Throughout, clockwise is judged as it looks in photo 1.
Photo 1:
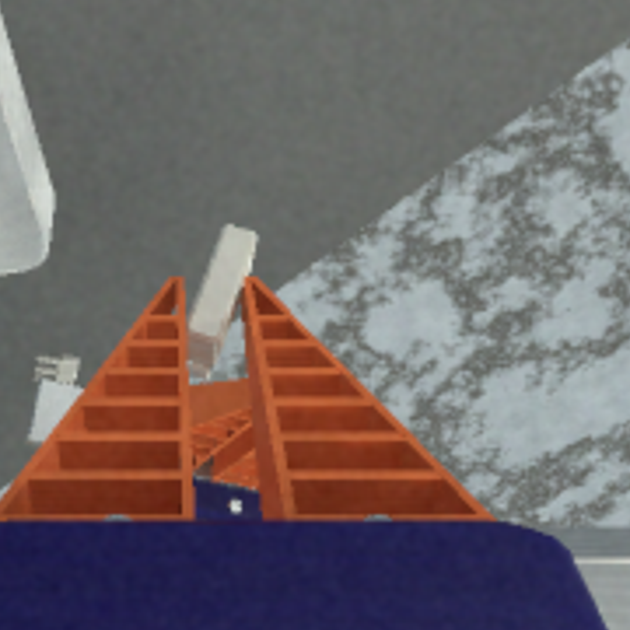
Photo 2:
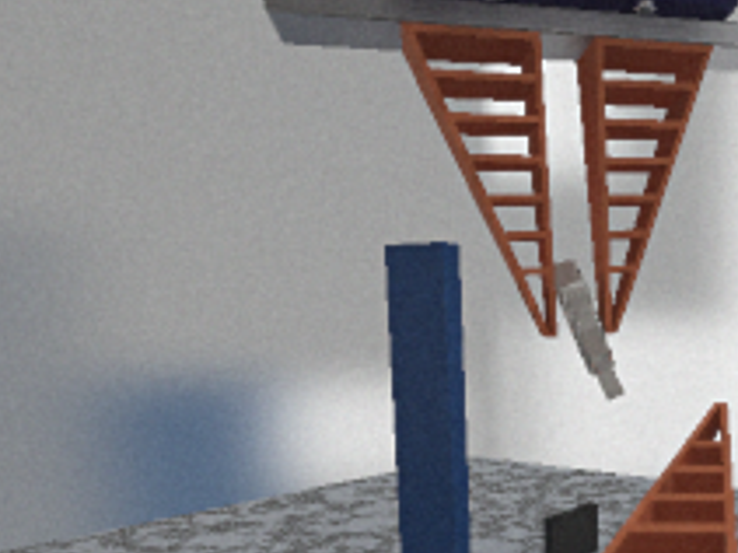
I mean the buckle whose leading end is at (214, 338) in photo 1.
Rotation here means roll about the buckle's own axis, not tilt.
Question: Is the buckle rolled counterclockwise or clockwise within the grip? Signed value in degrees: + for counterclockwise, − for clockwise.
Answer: -20
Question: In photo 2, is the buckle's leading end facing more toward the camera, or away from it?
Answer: Toward
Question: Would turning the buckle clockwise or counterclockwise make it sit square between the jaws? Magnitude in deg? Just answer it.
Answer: Counterclockwise, 20°
